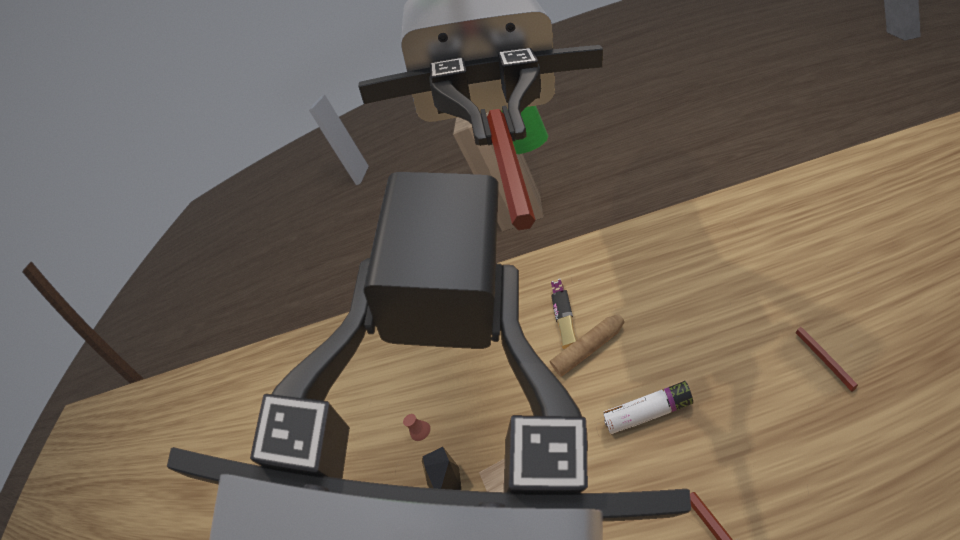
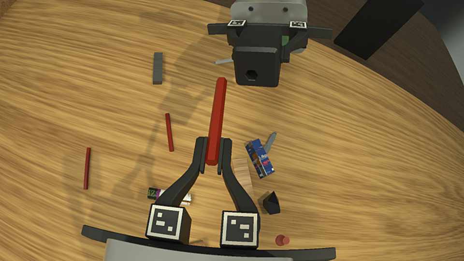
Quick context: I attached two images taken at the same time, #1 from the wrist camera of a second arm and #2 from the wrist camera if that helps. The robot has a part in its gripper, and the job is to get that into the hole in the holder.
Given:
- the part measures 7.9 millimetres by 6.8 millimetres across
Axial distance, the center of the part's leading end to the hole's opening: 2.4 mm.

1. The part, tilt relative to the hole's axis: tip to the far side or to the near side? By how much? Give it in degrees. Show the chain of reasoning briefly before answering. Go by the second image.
If it were straight, the part would be seen about 38° from end-on
It's seen about 41° from end-on
Its tail end leans 41 - 38 = 3° to the far side, so its tip points to the near side
So: near side, 3°
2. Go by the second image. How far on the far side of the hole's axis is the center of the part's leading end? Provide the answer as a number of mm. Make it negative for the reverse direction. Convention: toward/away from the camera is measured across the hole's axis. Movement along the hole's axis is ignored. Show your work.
The second image: tip at [221, 80], hole at [251, 75]
The first image: tip at [523, 222], hole at [456, 216]
Let g be the gap along the axis, d the offset away from the second image's camera, and s the offset to the right in the second image
s ≈ -18.4 mm
In the second image it looks 10.1 mm out along the axis: 0.56 g + 0.83 d + 0.08 s = 10.1
In the first image it looks 0.5 mm out along the axis: 0.77 g - 0.57 d - 0.31 s = 0.5
Solving: g = 2.4 mm, d = 12.3 mm
So: 12.3
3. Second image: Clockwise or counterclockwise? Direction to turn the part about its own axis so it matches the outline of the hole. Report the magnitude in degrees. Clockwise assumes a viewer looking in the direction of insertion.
counterclockwise, 7°
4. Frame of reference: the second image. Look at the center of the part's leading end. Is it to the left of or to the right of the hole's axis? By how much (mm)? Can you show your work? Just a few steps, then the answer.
Tip at [221, 80], hole at [251, 75]
Gap along the axis ≈ 2.4 mm
Pushed straight in, it lands at [222, 78]
Its miss has a component of 25.4 px left
Scale that way ≈ 1.38 px/mm
Offset = 25.4 / 1.38 = 18.4 mm
So: left, 18.4 mm
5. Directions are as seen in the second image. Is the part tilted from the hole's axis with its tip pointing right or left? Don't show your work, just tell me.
left
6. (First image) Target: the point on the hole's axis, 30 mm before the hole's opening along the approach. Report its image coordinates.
[462, 152]
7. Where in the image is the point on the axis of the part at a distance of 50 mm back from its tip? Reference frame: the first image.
[501, 138]
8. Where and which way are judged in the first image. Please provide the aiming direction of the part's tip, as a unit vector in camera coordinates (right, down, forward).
[0.11, 0.74, -0.66]
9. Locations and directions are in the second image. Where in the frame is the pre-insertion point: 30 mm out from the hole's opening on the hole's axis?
[243, 101]
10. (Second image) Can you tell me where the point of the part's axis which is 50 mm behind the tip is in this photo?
[214, 136]
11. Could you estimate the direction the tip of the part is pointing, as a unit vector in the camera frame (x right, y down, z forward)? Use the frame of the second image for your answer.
[0.06, -0.80, 0.60]
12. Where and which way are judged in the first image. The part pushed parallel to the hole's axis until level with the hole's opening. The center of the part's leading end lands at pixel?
[523, 228]
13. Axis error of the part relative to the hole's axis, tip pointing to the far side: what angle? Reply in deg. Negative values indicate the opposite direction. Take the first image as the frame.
-8
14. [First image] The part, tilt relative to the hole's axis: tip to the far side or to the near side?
near side
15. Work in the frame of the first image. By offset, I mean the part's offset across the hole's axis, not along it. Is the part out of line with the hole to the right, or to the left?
right
